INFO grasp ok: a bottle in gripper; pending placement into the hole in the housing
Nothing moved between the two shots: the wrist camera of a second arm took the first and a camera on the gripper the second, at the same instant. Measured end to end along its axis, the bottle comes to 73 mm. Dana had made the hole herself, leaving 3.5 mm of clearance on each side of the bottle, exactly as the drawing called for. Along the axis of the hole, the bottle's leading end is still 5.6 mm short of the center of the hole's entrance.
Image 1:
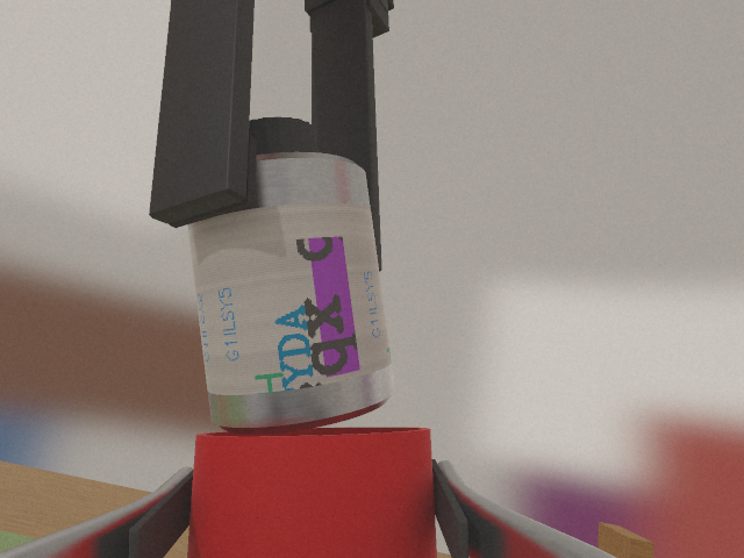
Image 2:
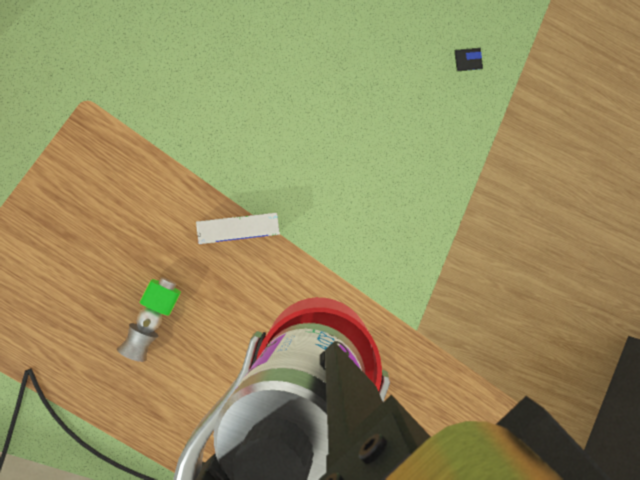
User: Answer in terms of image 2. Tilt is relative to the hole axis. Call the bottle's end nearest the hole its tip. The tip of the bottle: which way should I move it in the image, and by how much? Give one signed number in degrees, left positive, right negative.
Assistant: 10.3°

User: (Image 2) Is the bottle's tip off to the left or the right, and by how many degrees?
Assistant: The right, 10.3°

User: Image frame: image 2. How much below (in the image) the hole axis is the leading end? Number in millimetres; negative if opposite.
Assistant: -1

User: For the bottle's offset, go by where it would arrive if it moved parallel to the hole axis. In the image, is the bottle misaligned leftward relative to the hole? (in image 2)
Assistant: Yes

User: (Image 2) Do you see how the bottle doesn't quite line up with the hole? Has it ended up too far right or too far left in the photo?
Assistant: It's ended up too far left.

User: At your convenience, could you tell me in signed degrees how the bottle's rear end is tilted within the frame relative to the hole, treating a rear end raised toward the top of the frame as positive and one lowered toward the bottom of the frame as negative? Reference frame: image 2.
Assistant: -10.5°
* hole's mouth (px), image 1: [316, 430]
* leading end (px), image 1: [306, 408]
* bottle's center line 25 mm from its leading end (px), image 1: [294, 312]
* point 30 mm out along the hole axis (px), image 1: [317, 315]
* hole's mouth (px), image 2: [318, 370]
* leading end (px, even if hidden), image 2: [313, 371]
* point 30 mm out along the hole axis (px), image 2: [318, 389]
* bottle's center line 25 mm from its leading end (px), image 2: [301, 398]
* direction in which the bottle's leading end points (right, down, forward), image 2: [0.18, -0.17, 0.97]
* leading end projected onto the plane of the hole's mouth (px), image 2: [313, 368]
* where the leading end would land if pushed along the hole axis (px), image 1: [306, 431]
